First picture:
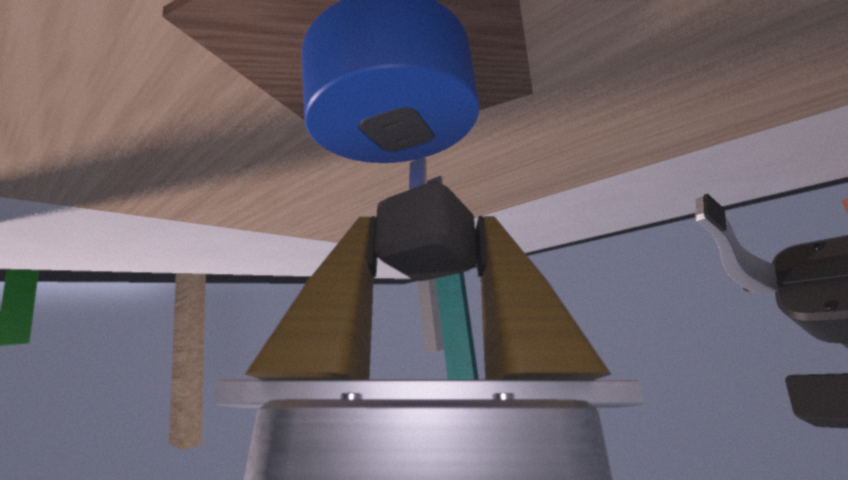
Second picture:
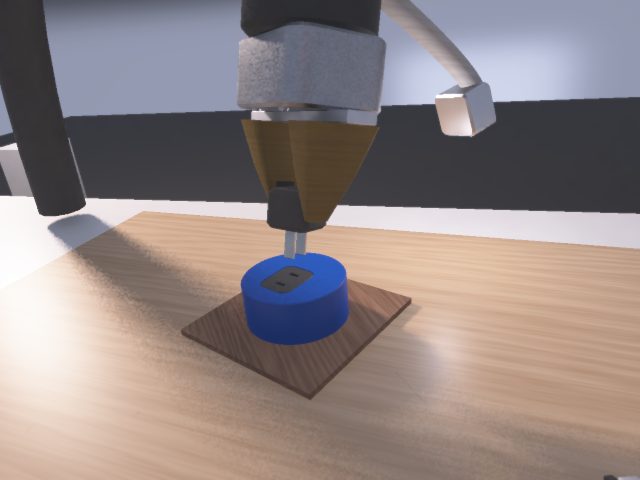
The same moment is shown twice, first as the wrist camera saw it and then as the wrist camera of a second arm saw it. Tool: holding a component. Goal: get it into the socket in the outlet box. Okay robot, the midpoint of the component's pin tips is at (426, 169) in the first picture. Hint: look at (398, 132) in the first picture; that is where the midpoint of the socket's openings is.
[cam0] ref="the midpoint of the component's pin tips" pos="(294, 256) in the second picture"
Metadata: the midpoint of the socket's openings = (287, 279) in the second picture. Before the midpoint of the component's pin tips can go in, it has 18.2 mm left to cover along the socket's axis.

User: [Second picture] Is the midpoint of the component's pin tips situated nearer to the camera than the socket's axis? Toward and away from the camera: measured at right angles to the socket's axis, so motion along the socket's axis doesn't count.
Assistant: Yes
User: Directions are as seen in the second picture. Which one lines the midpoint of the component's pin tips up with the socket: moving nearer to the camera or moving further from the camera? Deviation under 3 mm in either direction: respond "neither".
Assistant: Further
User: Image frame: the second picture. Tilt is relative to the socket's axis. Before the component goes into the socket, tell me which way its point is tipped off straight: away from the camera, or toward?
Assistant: Toward
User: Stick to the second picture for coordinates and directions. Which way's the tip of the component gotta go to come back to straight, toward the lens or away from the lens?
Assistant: Away
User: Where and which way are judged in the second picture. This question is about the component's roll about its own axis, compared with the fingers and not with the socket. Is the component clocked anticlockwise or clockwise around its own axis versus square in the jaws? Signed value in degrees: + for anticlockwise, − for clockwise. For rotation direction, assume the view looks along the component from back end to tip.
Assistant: 30.7
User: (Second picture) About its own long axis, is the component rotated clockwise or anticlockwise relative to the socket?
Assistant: Anticlockwise
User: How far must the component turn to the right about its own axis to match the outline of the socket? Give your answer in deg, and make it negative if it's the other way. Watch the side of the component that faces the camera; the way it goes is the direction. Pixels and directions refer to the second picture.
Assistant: -9.5
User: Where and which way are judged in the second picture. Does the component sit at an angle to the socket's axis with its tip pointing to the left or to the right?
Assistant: Left
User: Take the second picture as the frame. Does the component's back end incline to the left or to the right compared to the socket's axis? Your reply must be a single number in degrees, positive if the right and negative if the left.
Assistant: 10.2
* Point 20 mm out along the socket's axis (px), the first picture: (403, 178)
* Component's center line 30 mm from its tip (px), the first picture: (426, 239)
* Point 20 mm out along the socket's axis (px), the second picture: (283, 249)
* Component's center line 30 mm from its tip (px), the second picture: (298, 205)
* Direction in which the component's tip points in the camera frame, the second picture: [-0.07, 0.98, 0.20]
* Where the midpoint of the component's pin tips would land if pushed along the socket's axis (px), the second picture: (298, 283)
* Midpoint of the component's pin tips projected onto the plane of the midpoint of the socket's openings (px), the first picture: (421, 126)
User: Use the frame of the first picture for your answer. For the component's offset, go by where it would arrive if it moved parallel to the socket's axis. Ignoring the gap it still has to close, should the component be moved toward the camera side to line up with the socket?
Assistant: No
